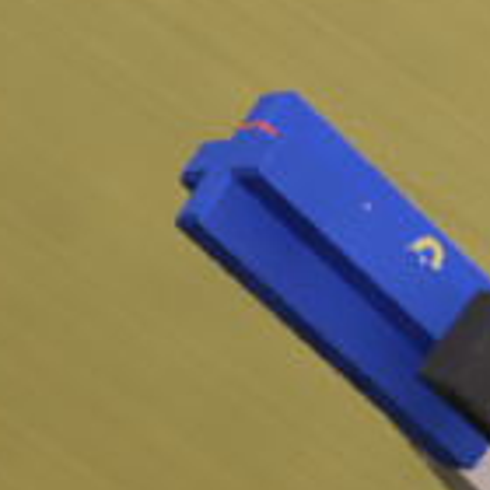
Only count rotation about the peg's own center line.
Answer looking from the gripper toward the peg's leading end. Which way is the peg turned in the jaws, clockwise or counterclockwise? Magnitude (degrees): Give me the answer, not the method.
8° clockwise
